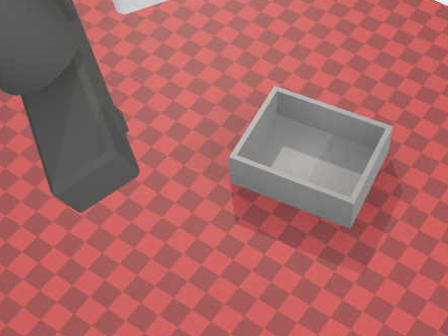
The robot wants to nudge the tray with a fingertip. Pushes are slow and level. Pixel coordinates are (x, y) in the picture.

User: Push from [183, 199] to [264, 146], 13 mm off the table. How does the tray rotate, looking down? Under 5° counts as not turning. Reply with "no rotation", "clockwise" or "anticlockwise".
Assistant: clockwise
